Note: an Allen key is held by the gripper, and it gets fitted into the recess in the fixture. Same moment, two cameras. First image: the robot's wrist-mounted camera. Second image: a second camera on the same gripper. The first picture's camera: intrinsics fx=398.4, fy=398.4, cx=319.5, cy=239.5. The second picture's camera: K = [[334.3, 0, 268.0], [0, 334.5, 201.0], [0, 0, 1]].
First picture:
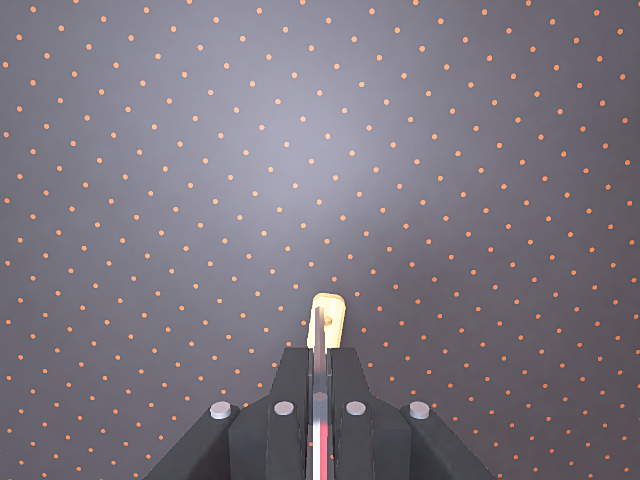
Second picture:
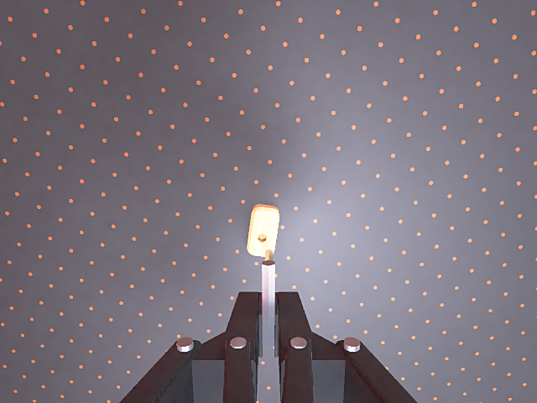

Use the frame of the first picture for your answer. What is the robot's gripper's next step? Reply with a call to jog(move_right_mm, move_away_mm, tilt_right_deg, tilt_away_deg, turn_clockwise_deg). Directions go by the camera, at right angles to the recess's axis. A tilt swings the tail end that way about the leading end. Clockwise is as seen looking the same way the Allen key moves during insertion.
jog(3.7, 7.5, 0, 0, 8)
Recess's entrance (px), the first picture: (327, 321)
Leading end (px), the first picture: (319, 310)
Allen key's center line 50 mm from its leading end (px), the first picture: (319, 359)
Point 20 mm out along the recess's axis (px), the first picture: (328, 338)
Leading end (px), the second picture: (268, 252)
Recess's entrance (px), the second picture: (262, 238)
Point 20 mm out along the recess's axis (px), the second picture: (261, 250)
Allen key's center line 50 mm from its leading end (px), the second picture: (268, 296)
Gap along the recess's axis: 3.9 mm
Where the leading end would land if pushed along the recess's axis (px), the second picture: (268, 250)
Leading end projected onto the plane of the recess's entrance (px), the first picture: (319, 307)
